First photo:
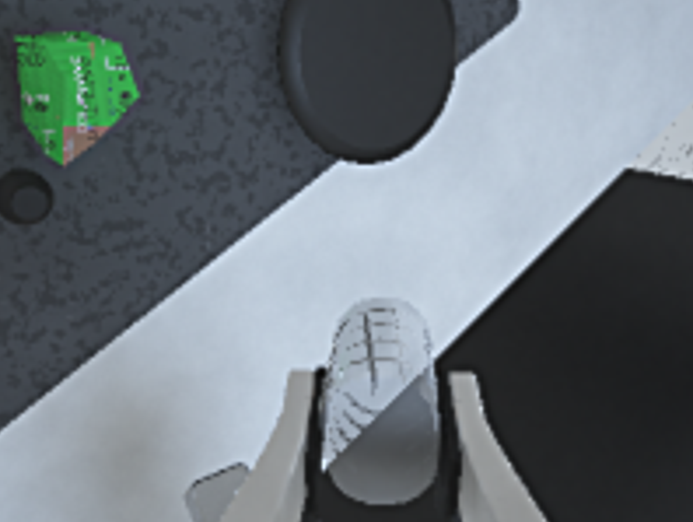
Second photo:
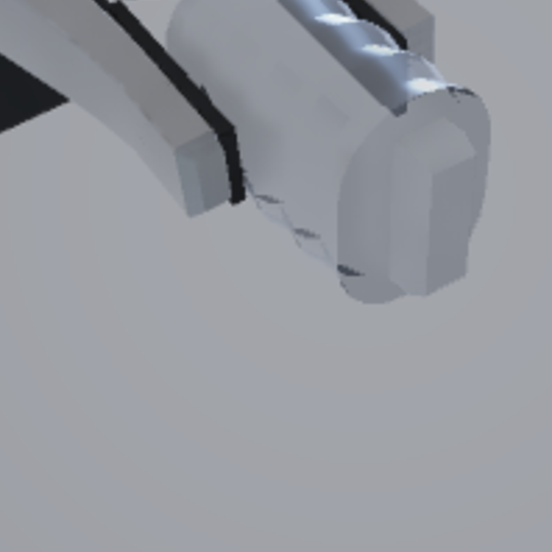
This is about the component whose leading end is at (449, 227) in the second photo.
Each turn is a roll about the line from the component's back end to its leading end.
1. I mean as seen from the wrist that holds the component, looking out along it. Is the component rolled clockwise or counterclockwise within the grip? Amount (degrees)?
Counterclockwise, 9 deg
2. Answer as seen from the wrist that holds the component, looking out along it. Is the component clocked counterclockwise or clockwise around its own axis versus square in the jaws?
Counterclockwise
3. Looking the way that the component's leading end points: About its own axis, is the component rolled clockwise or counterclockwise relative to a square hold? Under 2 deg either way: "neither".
Counterclockwise
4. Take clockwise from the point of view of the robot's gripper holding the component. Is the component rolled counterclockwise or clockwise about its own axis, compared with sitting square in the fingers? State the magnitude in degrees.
Counterclockwise, 9 deg
